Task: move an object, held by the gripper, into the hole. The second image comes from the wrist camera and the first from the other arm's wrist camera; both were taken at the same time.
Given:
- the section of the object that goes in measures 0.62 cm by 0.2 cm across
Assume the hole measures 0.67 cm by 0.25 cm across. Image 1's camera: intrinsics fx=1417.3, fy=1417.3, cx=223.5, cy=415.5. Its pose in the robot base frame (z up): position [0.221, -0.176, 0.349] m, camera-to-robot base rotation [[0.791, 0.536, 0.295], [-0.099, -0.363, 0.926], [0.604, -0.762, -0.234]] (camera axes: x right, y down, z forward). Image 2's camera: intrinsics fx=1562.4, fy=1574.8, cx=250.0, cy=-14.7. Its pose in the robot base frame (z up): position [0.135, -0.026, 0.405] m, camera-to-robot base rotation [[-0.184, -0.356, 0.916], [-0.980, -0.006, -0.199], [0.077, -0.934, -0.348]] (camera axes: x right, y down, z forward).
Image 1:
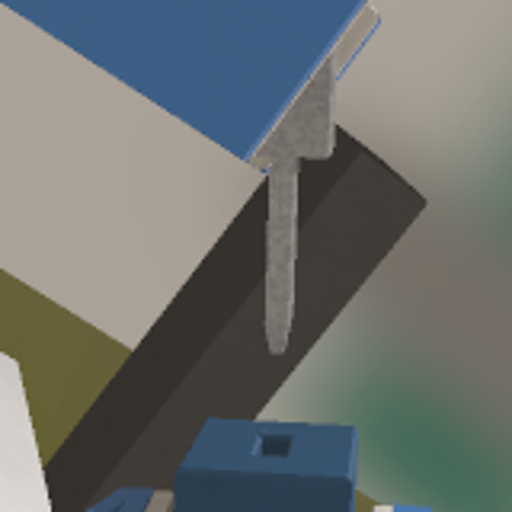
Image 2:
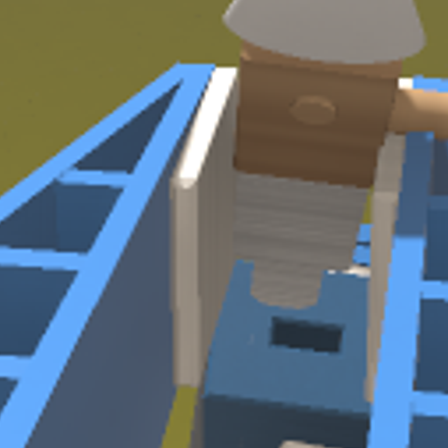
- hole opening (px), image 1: (272, 445)
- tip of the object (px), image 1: (278, 350)
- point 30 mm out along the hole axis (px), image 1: (284, 95)
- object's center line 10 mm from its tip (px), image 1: (282, 237)
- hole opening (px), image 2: (307, 336)
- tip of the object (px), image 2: (282, 301)
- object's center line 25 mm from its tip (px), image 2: (301, 180)
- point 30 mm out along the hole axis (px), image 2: (330, 200)
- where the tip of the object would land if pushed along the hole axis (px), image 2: (278, 333)
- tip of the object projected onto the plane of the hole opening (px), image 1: (275, 437)
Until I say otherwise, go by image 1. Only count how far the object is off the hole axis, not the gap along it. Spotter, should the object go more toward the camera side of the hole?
Yes
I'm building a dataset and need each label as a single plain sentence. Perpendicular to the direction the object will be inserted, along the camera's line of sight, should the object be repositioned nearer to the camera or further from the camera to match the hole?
It should be repositioned nearer to the camera.
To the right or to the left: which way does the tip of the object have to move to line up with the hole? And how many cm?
0.02 cm left
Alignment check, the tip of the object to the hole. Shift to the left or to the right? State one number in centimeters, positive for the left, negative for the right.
0.02
